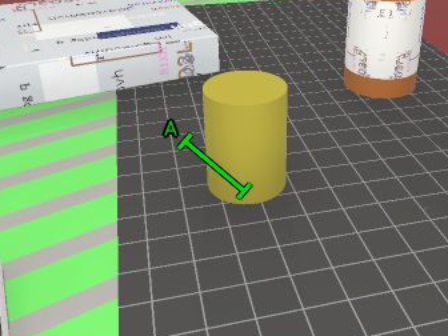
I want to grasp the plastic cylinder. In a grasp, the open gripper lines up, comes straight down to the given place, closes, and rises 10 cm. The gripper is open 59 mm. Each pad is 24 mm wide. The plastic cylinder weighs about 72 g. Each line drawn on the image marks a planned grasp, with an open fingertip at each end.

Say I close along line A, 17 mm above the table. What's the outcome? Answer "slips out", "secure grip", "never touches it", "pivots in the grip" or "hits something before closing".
secure grip
